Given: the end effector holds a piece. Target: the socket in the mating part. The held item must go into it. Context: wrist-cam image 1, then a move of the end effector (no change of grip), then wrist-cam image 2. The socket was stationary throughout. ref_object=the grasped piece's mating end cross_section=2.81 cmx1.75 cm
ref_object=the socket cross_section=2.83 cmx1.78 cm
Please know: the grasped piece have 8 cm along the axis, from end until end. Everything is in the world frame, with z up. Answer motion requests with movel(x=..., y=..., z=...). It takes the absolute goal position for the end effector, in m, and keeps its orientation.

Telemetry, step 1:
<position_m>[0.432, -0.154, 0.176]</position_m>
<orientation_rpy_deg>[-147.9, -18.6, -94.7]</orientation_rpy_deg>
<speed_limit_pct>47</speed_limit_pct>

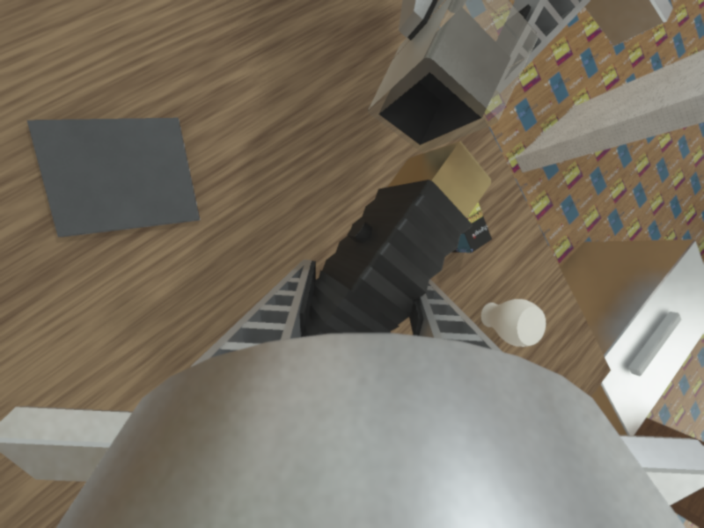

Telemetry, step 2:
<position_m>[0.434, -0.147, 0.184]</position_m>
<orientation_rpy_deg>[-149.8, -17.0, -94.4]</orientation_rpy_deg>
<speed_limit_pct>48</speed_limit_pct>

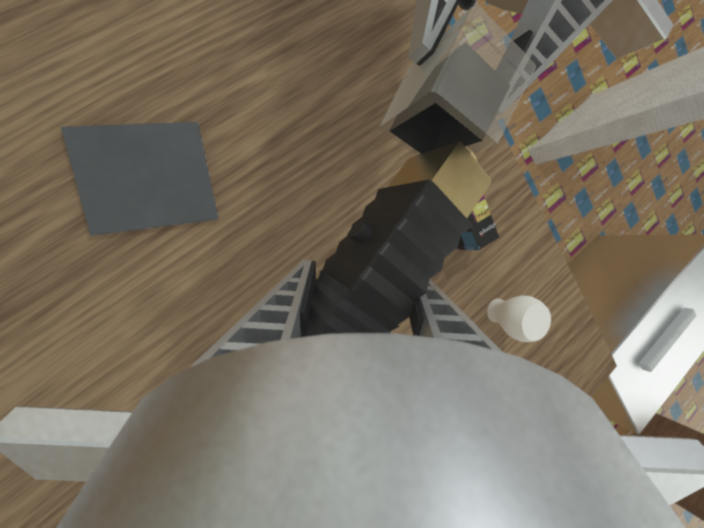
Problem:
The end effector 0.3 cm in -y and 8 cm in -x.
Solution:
movel(x=0.354, y=-0.150, z=0.184)
